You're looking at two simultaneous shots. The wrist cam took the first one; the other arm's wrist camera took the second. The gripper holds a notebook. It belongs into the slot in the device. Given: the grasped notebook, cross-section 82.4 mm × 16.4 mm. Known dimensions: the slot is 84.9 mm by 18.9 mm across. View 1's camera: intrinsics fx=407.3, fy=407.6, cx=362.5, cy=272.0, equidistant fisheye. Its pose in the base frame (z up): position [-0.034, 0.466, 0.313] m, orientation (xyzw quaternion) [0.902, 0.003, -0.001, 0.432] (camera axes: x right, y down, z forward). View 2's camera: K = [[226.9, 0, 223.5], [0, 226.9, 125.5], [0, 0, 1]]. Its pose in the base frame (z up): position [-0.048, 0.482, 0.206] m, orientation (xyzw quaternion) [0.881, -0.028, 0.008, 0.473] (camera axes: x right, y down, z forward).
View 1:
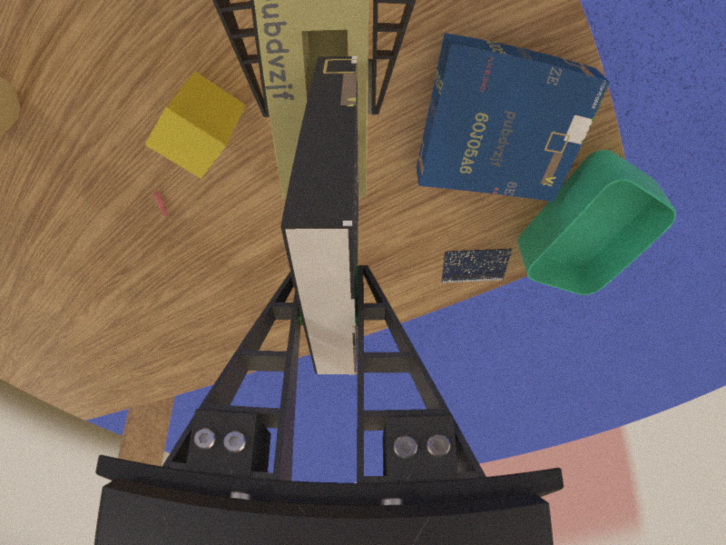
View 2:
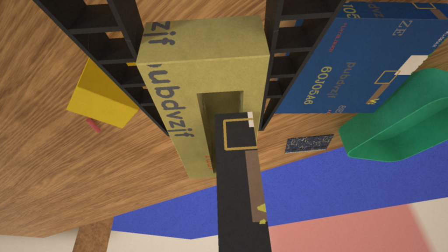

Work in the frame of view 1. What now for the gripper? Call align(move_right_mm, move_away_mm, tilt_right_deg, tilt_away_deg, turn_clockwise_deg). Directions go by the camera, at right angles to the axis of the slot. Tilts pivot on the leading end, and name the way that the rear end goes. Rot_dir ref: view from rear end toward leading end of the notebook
align(-6.6, -9.3, 0, -1, 0)
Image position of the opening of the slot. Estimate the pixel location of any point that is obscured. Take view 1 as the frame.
[328, 116]
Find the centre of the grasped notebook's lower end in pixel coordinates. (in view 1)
[340, 136]
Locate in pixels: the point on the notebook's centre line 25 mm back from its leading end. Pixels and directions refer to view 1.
[338, 167]
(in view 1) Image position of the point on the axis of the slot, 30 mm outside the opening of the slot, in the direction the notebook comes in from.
[323, 152]
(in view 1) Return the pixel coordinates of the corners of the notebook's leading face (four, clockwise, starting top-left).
[317, 56], [357, 56], [358, 199], [328, 200]
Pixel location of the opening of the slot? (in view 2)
[224, 143]
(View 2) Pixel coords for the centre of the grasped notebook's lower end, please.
[234, 153]
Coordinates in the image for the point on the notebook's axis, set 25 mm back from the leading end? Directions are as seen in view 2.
[237, 196]
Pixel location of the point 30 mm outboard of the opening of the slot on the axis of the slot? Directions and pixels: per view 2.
[227, 198]
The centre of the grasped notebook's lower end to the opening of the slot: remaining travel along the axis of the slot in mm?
1.6 mm
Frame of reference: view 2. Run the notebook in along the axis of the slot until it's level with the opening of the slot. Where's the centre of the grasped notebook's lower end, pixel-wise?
[234, 151]
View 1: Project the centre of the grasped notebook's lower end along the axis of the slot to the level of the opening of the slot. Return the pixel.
[340, 134]
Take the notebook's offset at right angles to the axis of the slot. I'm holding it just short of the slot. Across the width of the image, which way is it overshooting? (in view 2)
To the right.
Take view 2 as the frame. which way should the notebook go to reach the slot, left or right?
left
